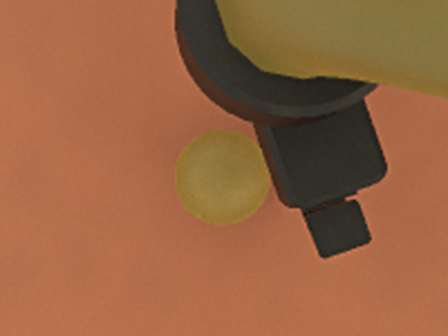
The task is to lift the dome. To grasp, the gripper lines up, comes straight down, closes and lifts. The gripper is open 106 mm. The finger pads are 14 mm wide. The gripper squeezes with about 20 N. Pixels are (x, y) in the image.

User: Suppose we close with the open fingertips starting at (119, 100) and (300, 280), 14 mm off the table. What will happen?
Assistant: It slips out of the fingers as they lift.
